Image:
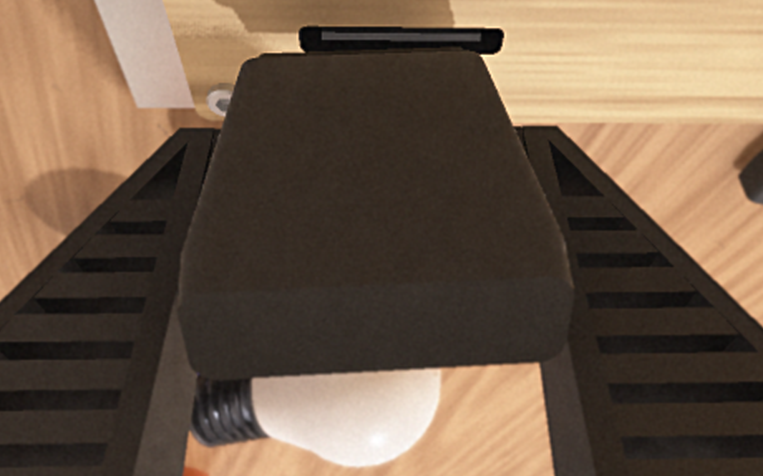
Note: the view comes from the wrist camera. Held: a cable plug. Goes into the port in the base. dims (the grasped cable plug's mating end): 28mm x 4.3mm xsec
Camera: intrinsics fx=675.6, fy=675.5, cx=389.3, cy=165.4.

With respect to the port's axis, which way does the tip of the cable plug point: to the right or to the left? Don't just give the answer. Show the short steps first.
Tip at [362, 64]
30 mm back along its center line: [370, 186]
If it were straight, that would be at [359, 256]
The difference has a component of 13.5 px to the right
At about 9.66 px/mm, that's 13.5 / 9.66 = 1.4 mm
Its tail end leans asin(1.4 / 30) = 3° that way, so its tip points to the left
Answer: Left
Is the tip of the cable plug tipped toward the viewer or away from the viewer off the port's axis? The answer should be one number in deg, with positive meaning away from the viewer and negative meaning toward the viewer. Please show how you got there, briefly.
If it were straight, the cable plug would be seen about 44° from end-on
It's seen about 23° from end-on
Its tail end leans 44 - 23 = 21° toward the viewer, so its tip points away from the viewer
Answer: 21
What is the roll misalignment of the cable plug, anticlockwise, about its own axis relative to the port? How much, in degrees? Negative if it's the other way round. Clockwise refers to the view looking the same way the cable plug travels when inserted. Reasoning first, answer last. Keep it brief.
Across its tip, its midline runs from [258, 67] to [464, 60]
Matched to the port, that would run from [258, 65] to [464, 62]
So it's rolled about 1° anticlockwise
Answer: 1
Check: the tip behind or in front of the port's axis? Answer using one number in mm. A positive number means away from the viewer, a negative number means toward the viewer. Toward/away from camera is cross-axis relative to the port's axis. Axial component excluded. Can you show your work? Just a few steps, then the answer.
Tip at [362, 64], port at [401, 40]
Gap along the axis ≈ 4.9 mm
Pushed straight in, it lands at [362, 39]
Its miss has a component of 1.0 px toward the viewer
Scale that way ≈ 5.4 px/mm
Offset = 1.0 / 5.4 = 0.2 mm
Answer: -0.2
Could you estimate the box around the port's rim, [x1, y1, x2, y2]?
[297, 25, 506, 54]
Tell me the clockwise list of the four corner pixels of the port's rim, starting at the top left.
[297, 25], [506, 27], [500, 54], [300, 53]
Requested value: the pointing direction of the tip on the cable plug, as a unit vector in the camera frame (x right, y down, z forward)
[-0.06, -0.53, 0.85]
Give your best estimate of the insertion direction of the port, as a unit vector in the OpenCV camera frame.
[-0.01, -0.79, 0.61]
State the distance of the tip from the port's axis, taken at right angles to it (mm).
5.4 mm
